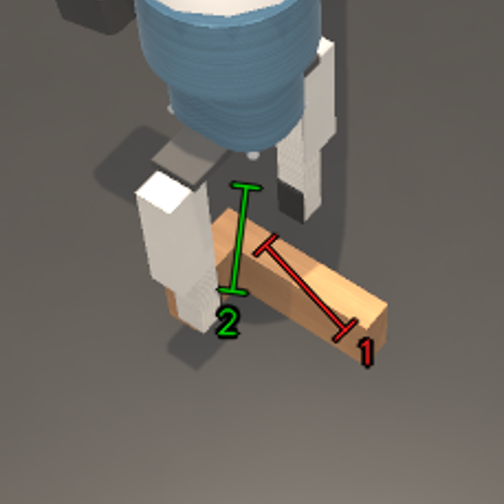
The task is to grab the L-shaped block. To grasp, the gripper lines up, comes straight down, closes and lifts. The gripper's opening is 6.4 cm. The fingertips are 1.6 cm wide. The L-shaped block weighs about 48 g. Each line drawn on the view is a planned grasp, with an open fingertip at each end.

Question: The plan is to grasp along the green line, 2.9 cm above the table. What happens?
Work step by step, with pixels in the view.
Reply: Open fingertips: (232, 291) and (246, 186)
Way in: clear.
The fingers overlap it by 0.6 cm from their tips.
Width at the pads: 3.1 cm
Once gripped, the pads press on it about 15° from head-on.
Weight: about 48 g
Center of mass: (272, 284), 2.5 cm horizontally from the middle of where it's gripped
The pads can hold that.
Answer: It's held firmly, and lifts cleanly.
